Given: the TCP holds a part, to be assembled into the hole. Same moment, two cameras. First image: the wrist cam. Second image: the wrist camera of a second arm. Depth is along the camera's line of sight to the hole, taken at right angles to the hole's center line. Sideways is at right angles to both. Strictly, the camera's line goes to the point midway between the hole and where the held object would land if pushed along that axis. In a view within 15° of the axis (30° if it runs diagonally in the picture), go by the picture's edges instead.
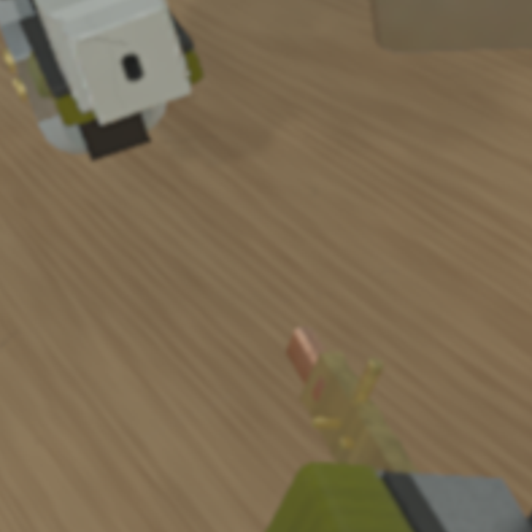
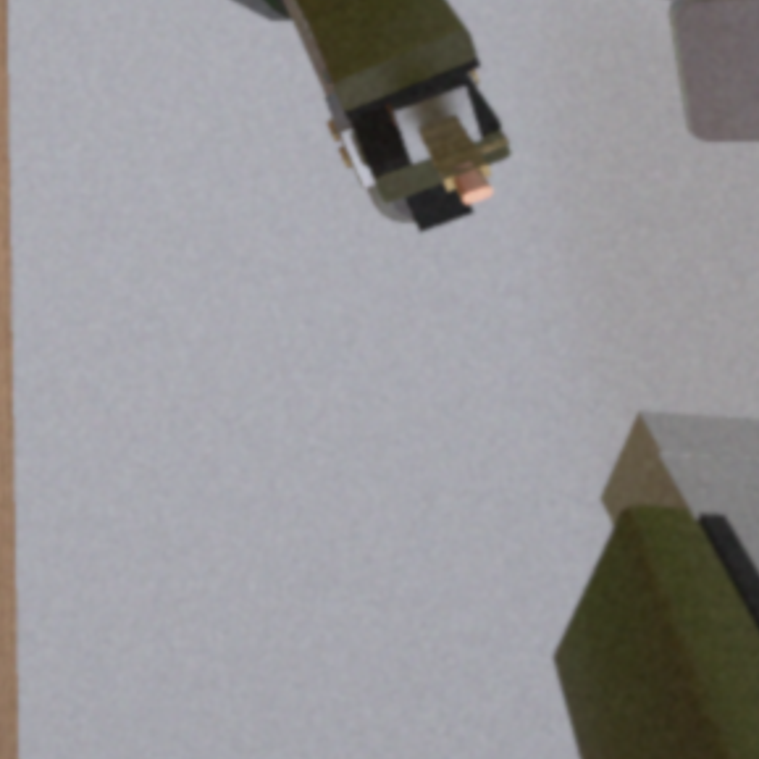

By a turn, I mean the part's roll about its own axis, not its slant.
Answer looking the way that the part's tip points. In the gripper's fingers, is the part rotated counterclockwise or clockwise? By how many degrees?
counterclockwise, 2 degrees
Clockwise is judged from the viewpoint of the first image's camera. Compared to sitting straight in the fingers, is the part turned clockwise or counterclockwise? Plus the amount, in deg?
counterclockwise, 2 degrees
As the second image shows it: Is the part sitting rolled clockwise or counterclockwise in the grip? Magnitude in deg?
clockwise, 2 degrees
